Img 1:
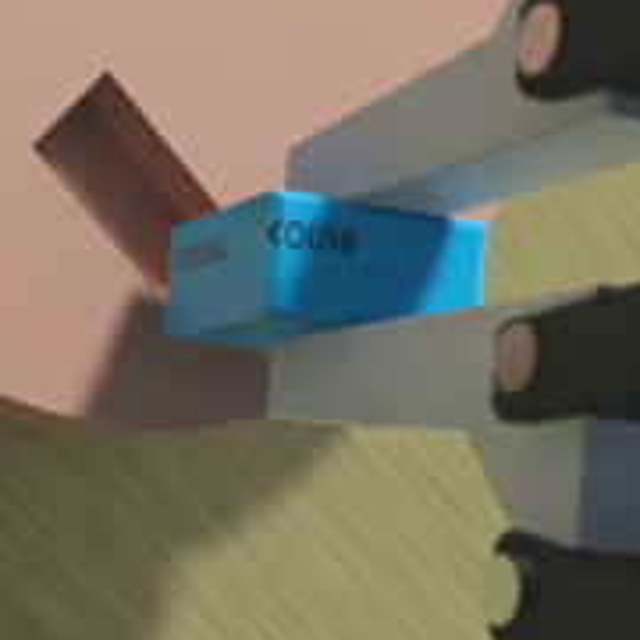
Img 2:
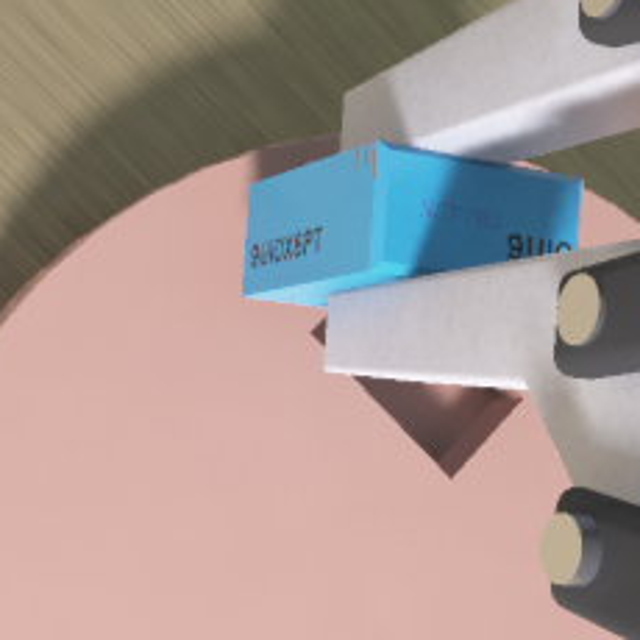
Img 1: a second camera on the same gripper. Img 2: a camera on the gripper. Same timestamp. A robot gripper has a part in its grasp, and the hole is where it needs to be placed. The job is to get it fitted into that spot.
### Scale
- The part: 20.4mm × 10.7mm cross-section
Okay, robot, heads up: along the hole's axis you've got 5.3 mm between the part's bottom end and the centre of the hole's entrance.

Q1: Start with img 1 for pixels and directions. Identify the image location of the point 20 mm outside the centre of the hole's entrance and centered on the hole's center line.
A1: (245, 155)

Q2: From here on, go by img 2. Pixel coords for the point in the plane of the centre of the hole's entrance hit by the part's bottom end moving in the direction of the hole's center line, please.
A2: (317, 261)

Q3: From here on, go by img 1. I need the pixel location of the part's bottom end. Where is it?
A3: (259, 296)

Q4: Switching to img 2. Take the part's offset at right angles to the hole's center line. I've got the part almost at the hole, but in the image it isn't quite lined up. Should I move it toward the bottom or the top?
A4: bottom

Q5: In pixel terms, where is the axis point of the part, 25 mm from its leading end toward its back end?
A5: (480, 222)

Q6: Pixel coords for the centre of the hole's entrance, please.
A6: (418, 366)

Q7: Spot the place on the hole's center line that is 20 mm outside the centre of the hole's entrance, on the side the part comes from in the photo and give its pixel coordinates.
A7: (504, 356)

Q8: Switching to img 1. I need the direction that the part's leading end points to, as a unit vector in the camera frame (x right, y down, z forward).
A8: [-0.33, -0.01, 0.95]

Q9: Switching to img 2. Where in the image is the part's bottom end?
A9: (335, 255)

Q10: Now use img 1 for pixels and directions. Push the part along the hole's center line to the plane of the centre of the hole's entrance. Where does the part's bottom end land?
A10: (231, 301)

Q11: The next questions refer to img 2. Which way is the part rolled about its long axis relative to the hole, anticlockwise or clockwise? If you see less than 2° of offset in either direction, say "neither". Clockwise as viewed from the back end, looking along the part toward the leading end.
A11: anticlockwise

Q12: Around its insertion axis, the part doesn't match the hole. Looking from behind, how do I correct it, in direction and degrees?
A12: Clockwise by 39°

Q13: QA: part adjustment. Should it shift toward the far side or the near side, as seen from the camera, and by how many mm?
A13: Far side, 8 mm

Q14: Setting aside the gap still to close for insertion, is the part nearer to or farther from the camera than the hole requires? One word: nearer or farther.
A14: nearer

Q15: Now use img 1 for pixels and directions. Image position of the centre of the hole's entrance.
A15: (138, 190)

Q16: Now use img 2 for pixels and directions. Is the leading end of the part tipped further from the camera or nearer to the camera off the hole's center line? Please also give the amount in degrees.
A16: nearer, 9°

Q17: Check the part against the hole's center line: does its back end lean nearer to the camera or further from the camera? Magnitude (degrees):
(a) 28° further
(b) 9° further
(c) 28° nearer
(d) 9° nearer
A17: b

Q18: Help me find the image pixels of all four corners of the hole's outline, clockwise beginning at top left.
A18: (385, 251), (523, 398), (451, 479), (309, 332)

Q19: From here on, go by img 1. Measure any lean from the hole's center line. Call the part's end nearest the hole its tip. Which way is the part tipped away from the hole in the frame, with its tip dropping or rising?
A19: dropping
